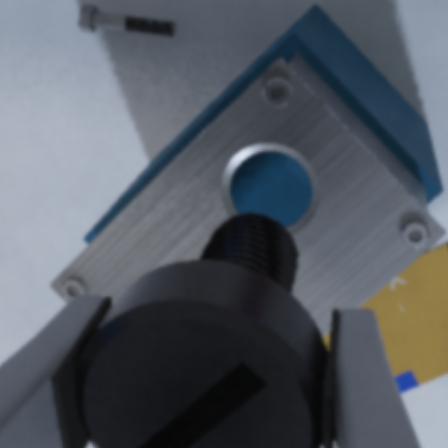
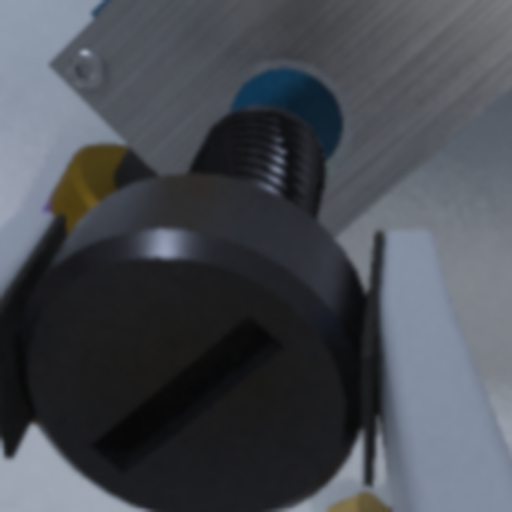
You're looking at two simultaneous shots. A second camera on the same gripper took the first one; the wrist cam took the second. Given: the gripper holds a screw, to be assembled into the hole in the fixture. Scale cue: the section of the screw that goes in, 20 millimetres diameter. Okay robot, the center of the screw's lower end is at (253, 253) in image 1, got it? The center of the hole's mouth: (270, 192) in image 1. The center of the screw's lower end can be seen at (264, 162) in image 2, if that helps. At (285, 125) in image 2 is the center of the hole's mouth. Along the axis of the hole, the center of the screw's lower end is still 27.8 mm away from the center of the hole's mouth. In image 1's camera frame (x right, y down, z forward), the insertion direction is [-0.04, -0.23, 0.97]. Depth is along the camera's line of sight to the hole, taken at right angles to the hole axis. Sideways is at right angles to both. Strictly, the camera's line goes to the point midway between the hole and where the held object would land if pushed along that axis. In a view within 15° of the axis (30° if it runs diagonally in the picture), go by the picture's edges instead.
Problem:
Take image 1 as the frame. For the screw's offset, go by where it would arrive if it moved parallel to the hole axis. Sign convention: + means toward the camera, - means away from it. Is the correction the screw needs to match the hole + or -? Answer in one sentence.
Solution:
The correction is +.
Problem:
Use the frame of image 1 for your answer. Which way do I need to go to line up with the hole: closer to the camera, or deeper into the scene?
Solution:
Closer to the camera.
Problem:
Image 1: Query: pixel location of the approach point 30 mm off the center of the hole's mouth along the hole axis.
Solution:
(252, 237)
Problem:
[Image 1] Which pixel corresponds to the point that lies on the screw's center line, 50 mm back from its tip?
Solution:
(211, 373)
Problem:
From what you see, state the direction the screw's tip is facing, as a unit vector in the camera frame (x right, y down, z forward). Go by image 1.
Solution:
[-0.04, -0.23, 0.97]
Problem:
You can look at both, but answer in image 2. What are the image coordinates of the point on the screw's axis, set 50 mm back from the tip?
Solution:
(206, 330)
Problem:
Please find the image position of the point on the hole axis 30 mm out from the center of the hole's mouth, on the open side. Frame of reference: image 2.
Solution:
(261, 195)
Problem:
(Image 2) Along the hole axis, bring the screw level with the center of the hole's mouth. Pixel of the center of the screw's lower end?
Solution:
(286, 100)
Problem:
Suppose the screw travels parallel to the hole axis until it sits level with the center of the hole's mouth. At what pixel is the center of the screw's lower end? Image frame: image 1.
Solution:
(269, 210)
